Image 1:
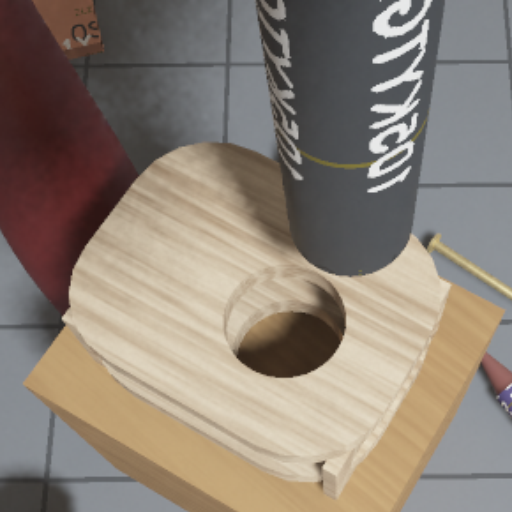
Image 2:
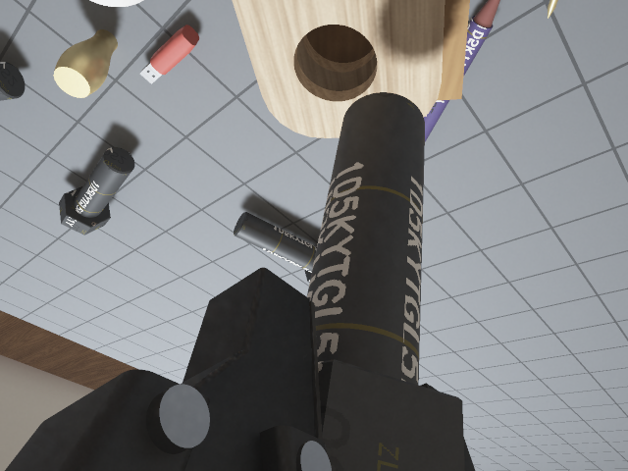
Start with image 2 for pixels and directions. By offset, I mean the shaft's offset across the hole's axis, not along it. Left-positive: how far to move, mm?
14 mm
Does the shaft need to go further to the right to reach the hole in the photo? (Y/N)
N
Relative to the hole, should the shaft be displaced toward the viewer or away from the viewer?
Toward the viewer
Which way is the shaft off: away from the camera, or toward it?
away
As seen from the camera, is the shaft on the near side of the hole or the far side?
far
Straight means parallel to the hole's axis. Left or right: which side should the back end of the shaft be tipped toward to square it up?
Right
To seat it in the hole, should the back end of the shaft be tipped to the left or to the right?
right
